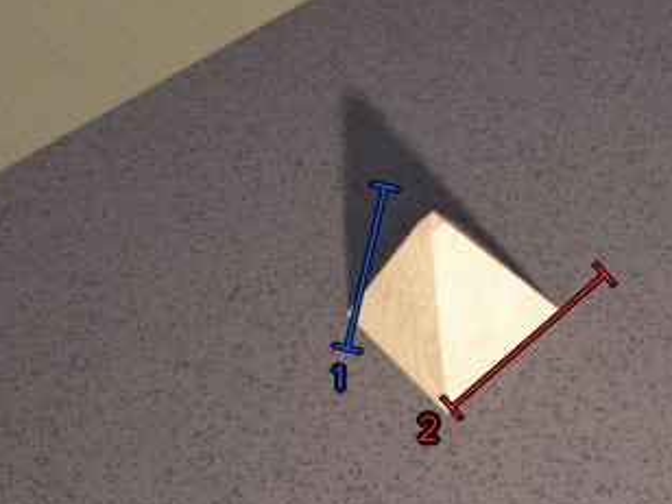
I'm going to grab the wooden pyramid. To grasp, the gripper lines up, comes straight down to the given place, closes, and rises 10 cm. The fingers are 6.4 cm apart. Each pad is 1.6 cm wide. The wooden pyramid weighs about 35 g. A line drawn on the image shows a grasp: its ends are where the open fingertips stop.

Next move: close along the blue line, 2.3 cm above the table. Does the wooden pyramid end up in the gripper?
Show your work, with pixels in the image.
Open fingertips: (347, 348) and (385, 186)
Way in: clear.
The fingers overlap it by 0.6 cm from their tips.
They meet a corner or a slope.
That's too steep for friction to hold.
Answer: No.
